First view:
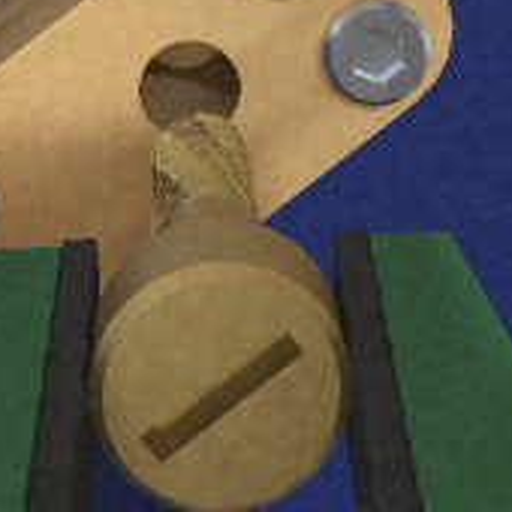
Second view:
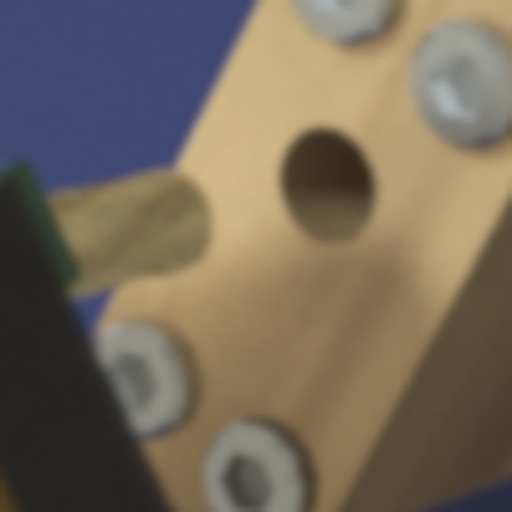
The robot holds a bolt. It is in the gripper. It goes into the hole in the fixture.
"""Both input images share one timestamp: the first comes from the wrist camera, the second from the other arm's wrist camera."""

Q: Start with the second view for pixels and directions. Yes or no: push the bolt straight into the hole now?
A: Yes. It's lined up and straight, so push it straight in.
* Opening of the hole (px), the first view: [189, 89]
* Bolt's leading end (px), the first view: [199, 157]
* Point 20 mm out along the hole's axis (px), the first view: [202, 215]
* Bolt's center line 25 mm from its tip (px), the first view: [220, 381]
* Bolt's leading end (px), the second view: [175, 219]
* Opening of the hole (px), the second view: [327, 185]
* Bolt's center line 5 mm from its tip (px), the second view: [109, 235]
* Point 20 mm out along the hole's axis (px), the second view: [75, 250]
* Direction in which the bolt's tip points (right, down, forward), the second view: [0.51, -0.23, 0.83]
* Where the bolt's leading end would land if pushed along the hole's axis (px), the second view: [328, 180]
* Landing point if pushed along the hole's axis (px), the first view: [192, 86]
